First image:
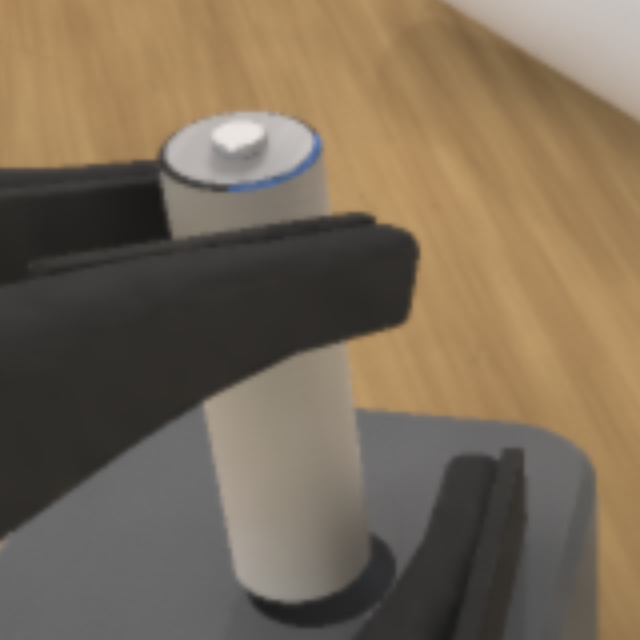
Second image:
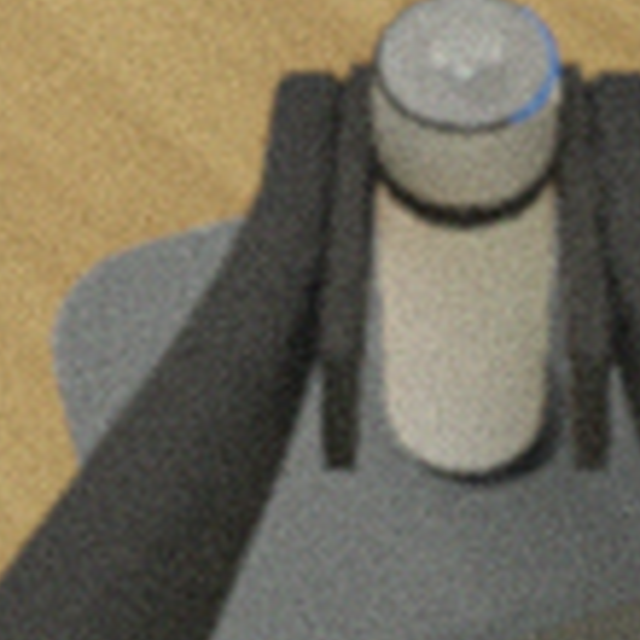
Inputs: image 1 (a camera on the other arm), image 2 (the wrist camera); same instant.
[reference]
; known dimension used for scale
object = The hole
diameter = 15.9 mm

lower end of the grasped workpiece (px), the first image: (303,556)
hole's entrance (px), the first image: (321,574)
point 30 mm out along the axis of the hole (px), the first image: (288,349)
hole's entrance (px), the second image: (483,411)
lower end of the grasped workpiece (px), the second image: (465,402)
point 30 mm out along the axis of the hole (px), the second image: (485,223)
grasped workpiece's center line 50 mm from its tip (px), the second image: (465,57)
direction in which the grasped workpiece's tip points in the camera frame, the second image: [0.00, 0.67, 0.74]
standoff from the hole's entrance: 2 mm
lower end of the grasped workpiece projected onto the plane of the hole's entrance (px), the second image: (465,415)
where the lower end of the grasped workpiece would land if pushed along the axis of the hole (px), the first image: (305,572)
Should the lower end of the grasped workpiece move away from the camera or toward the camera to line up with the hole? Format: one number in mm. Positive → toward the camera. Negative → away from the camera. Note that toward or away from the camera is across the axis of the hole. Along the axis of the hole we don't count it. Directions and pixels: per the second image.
0
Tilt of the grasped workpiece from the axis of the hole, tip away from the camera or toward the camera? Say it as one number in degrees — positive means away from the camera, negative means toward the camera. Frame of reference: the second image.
0
